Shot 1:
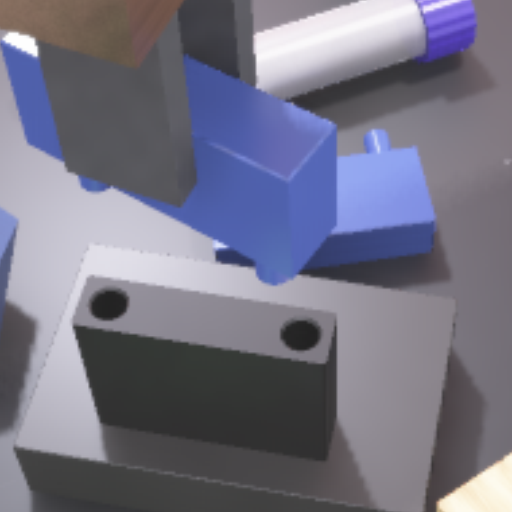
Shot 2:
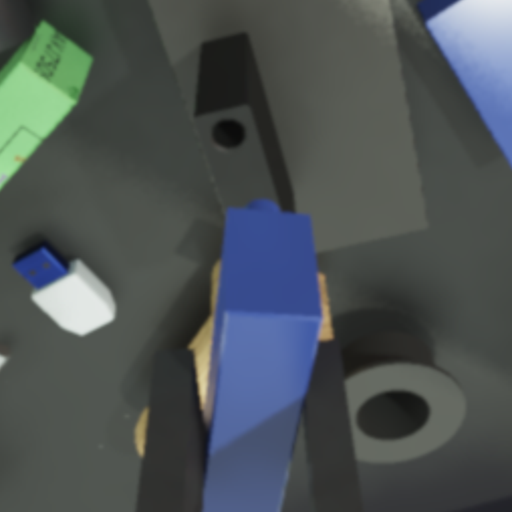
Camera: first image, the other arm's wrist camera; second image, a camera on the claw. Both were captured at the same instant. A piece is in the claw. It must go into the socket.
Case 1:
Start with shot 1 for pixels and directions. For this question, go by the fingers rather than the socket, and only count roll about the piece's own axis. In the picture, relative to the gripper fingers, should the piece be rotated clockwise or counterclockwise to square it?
It should be rotated counterclockwise.
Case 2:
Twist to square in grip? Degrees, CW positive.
-10.3°
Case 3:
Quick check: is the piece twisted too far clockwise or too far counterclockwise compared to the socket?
clockwise
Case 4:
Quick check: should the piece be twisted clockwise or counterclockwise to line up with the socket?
counterclockwise
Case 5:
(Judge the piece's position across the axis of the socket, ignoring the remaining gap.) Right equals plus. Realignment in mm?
1 mm
